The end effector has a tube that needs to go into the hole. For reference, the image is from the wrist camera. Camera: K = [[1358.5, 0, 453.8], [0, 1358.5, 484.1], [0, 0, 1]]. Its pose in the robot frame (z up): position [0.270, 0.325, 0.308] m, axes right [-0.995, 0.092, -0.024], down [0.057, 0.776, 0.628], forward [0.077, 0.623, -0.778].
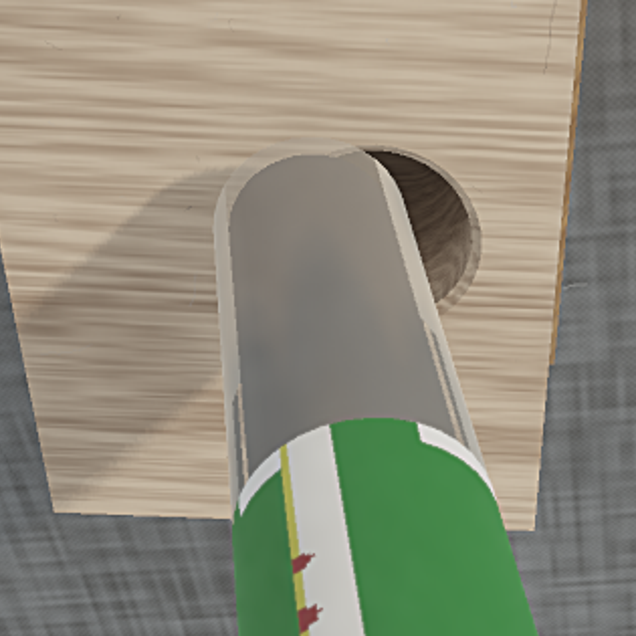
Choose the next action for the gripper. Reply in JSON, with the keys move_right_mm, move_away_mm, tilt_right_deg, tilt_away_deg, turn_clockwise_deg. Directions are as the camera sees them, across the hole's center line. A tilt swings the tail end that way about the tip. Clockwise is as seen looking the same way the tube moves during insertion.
{"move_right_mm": 8.6, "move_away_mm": 6.6, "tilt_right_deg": -11, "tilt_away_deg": 3, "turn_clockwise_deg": 0}

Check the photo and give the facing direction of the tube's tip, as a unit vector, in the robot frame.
[0.19, 0.00, -0.98]

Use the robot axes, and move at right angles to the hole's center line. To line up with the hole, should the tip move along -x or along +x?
-x

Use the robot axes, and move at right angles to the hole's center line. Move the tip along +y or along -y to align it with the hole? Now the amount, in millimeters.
9 mm +y

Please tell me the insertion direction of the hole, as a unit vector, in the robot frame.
[0.00, 0.00, -1.00]
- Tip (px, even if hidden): (310, 224)
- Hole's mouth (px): (376, 243)
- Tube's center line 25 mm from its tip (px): (329, 331)
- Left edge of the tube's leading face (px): (223, 214)
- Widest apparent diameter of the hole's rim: 191 px
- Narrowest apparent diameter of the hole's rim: 167 px
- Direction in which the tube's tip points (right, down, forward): [-0.17, -0.61, 0.78]
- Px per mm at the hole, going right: 7.7
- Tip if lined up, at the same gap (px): (371, 284)
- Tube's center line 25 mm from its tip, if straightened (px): (285, 336)
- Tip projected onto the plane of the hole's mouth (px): (318, 185)
